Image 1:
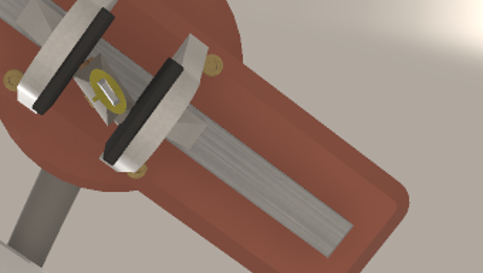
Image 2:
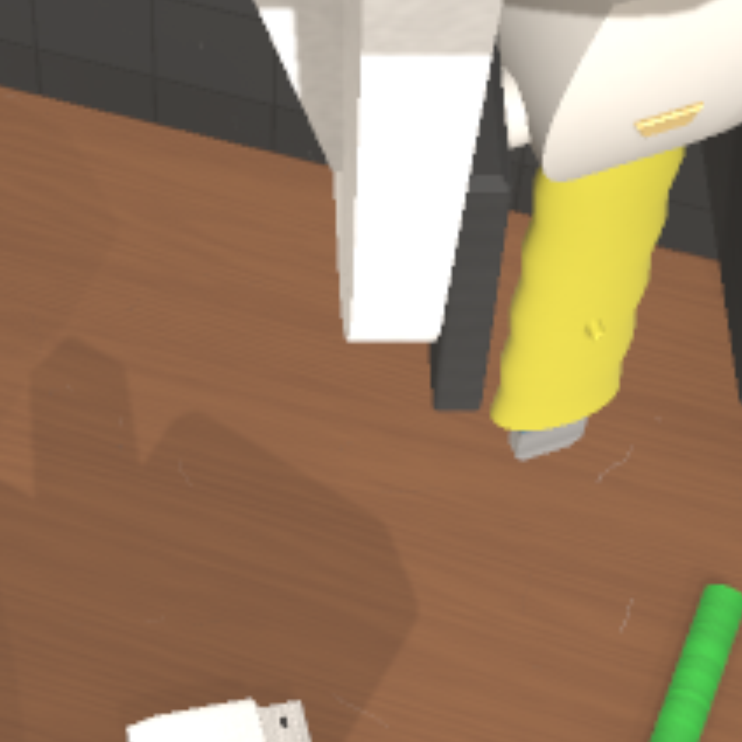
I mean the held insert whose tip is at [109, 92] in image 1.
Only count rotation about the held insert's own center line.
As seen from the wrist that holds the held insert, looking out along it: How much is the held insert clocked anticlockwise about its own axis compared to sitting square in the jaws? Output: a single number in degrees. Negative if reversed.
18
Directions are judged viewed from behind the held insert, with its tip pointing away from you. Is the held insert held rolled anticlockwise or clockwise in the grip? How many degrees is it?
anticlockwise, 18°
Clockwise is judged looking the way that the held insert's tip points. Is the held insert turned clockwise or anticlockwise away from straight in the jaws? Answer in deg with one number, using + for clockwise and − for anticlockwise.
-18
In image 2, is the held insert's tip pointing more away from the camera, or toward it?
away
